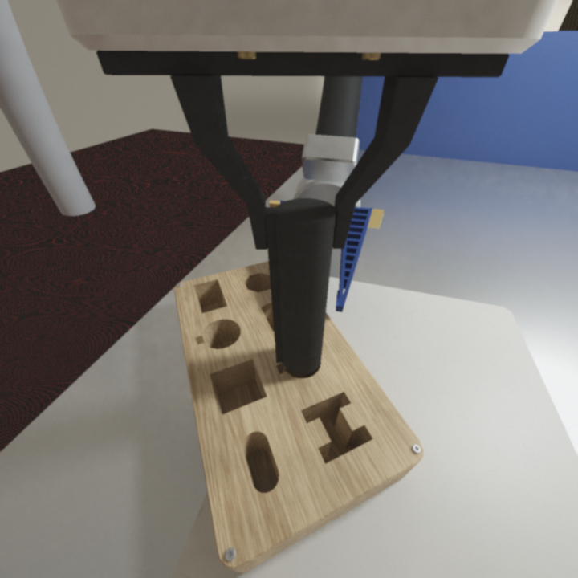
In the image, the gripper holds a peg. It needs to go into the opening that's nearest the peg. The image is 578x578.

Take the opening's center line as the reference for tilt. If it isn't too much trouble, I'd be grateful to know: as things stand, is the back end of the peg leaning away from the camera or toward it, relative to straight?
Away

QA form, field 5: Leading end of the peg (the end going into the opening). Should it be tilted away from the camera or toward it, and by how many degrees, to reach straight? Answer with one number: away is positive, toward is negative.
2.1°

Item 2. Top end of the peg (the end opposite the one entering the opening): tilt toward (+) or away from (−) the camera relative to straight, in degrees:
-2.1°

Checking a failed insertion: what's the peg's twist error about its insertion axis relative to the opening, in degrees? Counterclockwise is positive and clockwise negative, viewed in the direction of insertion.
-22.2°

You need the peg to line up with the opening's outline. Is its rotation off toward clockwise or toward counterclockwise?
It's off toward clockwise.
